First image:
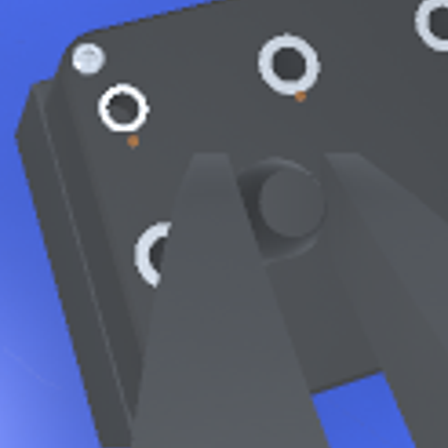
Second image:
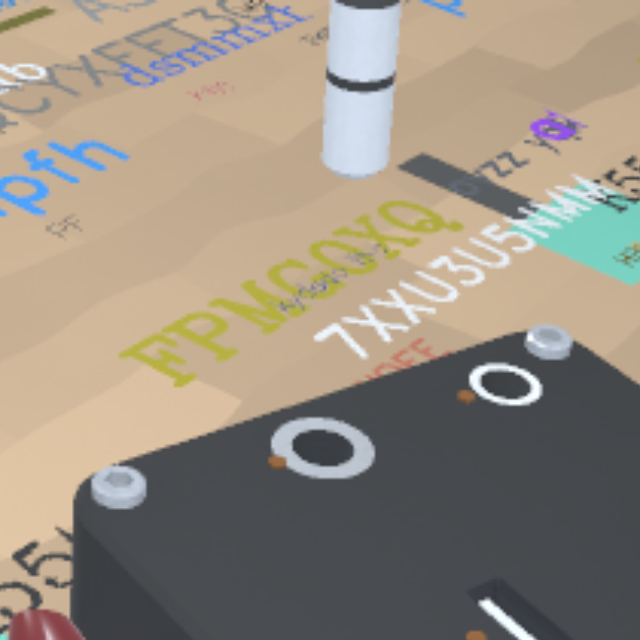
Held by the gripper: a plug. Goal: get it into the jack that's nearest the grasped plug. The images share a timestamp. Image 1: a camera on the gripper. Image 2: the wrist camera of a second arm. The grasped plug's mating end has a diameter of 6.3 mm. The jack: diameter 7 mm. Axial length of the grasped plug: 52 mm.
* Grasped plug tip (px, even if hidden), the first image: (207, 235)
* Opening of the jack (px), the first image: (167, 255)
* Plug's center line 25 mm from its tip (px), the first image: (242, 222)
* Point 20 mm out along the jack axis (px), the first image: (189, 239)
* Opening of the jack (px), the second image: (323, 448)
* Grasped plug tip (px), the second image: (354, 168)
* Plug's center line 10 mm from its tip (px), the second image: (361, 66)
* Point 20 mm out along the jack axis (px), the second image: (347, 286)
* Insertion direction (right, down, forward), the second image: [-0.10, 0.71, 0.69]
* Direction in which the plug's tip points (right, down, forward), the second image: [-0.03, 0.71, 0.70]
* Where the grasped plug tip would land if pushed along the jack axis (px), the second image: (312, 450)
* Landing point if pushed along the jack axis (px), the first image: (169, 263)
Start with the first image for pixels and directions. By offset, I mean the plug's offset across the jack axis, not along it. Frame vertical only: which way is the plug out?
Toward the bottom
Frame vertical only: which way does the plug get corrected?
Toward the top
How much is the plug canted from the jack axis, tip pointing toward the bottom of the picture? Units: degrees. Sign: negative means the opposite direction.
-4.2
